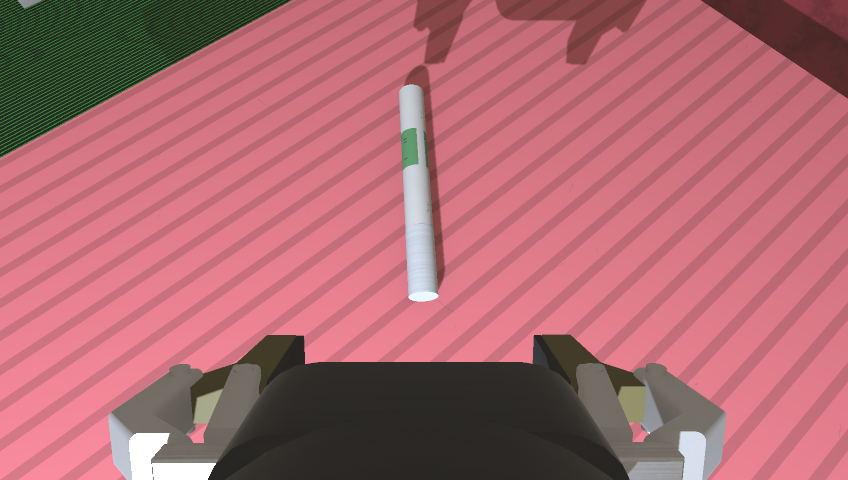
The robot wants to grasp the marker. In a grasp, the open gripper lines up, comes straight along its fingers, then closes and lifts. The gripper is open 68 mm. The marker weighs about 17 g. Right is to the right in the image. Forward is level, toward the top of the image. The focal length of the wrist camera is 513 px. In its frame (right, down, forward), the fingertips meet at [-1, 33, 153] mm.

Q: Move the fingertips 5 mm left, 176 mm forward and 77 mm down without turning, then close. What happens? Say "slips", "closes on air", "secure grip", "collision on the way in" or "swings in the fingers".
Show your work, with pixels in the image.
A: Open fingertips: [352, 77] and [469, 77]
Their height above the table: 42 mm
Way in: clear.
Between the pads: nothing. They close 28 mm short of it.
Answer: closes on air

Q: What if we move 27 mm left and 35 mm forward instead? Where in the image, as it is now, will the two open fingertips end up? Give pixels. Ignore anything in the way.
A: [233, 242] and [442, 242]

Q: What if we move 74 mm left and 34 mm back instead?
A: [17, 474] and [271, 473]
